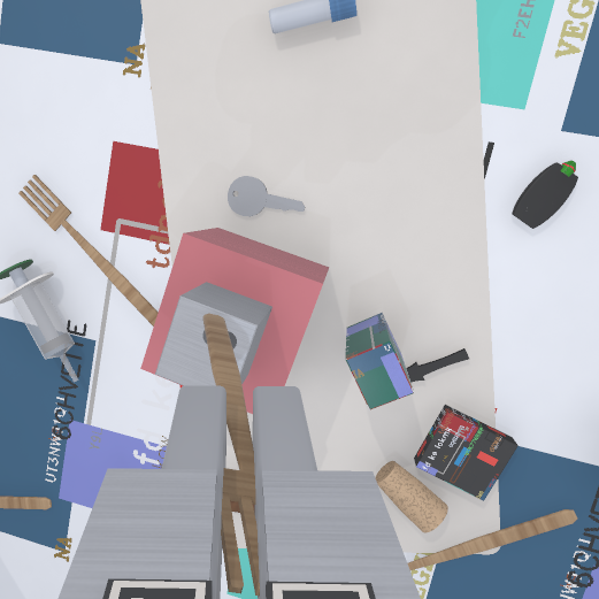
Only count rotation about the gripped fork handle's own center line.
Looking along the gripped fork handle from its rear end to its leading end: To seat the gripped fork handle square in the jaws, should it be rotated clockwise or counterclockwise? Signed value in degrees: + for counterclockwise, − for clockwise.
15
